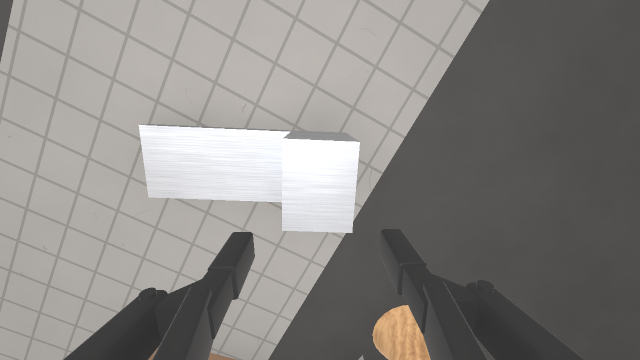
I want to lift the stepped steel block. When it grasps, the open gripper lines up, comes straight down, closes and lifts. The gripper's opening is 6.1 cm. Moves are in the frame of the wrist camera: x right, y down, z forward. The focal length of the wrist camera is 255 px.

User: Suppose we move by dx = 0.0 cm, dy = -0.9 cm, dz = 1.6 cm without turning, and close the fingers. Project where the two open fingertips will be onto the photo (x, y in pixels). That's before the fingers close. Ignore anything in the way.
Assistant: (262, 220) and (373, 218)

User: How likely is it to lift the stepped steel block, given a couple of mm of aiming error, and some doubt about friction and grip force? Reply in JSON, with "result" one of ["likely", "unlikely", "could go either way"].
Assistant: {"result": "could go either way"}
